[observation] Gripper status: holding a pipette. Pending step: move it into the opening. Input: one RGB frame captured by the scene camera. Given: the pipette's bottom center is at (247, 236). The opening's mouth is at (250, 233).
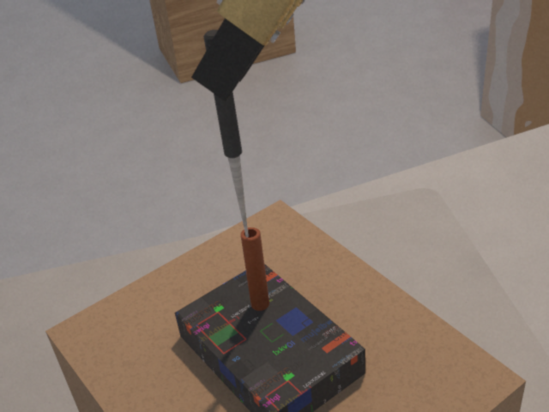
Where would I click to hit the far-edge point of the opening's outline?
(249, 229)
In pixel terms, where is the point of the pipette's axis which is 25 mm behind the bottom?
(240, 194)
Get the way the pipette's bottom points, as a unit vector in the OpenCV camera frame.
[0.11, 0.79, 0.60]
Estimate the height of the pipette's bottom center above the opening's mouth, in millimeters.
1.1
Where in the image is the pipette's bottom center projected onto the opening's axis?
(250, 231)
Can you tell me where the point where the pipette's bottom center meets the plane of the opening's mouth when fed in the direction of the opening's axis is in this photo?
(247, 238)
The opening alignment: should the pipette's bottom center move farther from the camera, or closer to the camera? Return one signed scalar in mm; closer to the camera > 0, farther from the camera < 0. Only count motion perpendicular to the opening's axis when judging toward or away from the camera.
-3.3
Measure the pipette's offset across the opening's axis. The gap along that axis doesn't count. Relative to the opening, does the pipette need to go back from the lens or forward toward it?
Back from the lens, 3.3 mm.
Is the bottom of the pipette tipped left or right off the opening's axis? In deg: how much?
1.0 degrees right
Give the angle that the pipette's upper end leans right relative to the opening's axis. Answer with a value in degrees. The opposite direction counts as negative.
-1.0
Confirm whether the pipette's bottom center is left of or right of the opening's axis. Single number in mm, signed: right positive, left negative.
-1.7
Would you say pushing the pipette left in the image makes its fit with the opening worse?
Yes
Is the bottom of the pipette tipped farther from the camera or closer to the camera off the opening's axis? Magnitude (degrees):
2.2 degrees closer
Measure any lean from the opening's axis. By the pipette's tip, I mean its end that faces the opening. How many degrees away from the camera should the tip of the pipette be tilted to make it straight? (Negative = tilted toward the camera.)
2.2°
